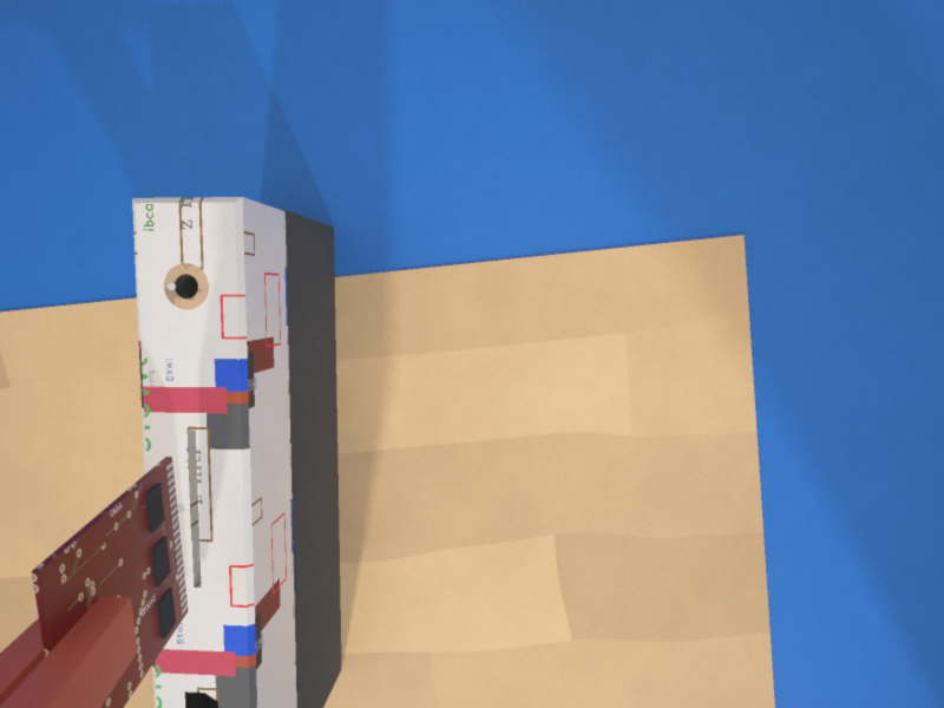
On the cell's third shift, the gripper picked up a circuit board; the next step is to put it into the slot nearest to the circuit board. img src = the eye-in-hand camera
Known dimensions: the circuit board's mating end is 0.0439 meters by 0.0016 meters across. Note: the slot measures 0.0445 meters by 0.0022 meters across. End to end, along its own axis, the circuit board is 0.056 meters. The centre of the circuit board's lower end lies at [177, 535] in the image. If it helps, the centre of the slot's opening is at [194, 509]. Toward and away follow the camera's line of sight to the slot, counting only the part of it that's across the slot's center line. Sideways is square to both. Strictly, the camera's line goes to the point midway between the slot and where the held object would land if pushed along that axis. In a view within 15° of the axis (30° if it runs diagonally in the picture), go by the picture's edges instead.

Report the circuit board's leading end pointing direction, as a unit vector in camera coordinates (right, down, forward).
[-0.02, -0.21, 0.98]

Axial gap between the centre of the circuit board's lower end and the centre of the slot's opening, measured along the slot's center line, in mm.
9.9 mm

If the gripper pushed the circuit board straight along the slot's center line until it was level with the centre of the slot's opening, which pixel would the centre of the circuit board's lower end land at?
[195, 522]

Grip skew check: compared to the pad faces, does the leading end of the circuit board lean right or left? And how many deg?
0°

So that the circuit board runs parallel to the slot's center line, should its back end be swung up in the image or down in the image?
up

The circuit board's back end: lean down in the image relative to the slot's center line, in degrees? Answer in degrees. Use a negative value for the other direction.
9

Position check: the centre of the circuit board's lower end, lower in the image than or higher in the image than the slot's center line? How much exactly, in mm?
3.2 mm lower

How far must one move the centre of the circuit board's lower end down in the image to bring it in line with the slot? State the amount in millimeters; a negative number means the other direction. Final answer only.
-3.2
